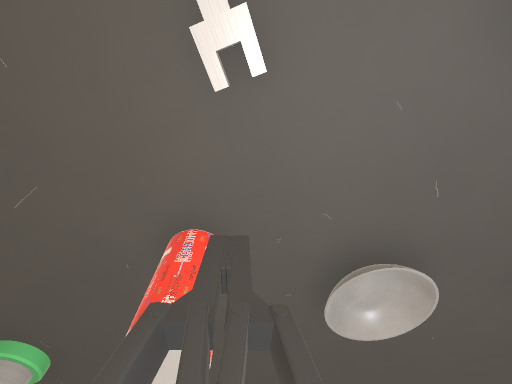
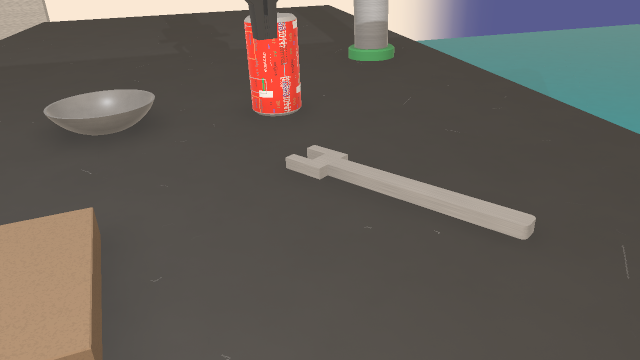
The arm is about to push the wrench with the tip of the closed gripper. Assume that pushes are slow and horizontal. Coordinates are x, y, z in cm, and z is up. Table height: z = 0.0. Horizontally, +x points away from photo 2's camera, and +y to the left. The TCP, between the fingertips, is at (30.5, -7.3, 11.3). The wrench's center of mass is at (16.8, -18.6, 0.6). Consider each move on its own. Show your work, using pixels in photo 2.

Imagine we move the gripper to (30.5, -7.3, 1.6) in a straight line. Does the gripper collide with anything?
Path of the gripper's tip: (265, 38) to (272, 126)
Height above the table: 11.3 cm to 1.6 cm
Nothing is in the way.
Answer: No.

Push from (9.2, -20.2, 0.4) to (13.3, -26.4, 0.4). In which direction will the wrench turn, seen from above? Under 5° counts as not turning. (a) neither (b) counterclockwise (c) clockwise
Center of mass: (386, 183)
Path: (421, 228) to (487, 199)
Looking along the push, its line passes 7.3 cm right of the center of mass.
Pushing on the right turns it counterclockwise.
Answer: b
